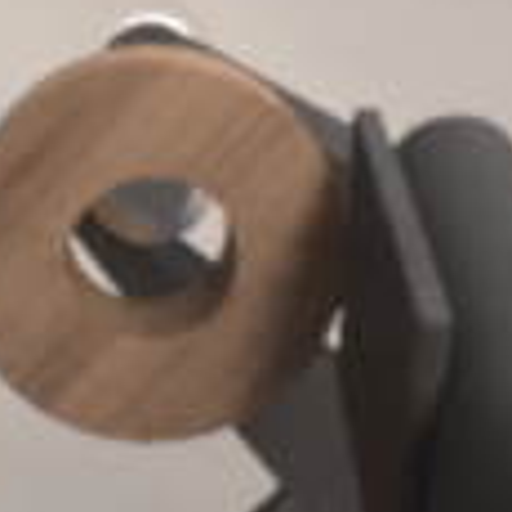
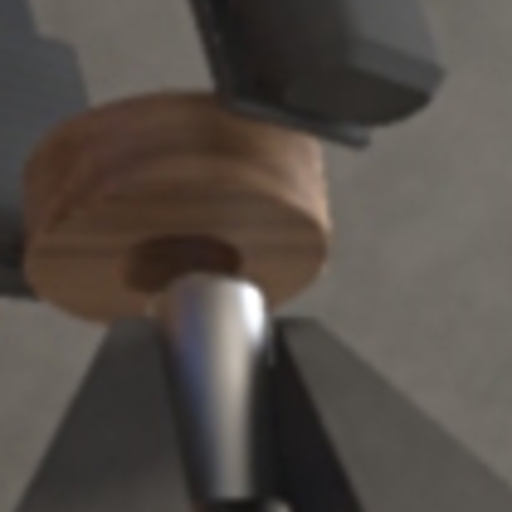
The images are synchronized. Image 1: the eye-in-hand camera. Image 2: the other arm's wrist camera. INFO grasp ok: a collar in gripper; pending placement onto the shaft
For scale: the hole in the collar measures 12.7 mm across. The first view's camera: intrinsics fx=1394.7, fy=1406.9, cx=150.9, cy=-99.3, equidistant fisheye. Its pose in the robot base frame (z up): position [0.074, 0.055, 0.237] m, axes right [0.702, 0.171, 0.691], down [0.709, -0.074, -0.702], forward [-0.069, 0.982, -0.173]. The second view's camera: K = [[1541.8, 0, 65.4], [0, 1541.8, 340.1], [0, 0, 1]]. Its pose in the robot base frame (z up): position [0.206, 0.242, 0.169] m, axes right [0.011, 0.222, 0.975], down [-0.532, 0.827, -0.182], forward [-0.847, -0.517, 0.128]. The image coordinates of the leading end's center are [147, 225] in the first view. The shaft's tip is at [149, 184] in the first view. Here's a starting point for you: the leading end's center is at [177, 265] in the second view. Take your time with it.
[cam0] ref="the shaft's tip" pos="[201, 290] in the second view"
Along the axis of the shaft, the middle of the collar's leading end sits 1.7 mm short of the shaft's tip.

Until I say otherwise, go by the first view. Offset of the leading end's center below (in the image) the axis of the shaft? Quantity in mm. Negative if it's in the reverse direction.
+3
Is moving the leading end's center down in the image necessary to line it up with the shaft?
no
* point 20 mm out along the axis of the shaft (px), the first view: [149, 250]
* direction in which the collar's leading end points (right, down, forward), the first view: [-0.04, -0.02, 1.00]
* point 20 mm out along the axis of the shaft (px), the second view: [181, 121]
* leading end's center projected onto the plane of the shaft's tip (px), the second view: [179, 281]
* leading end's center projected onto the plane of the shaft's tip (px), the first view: [147, 220]
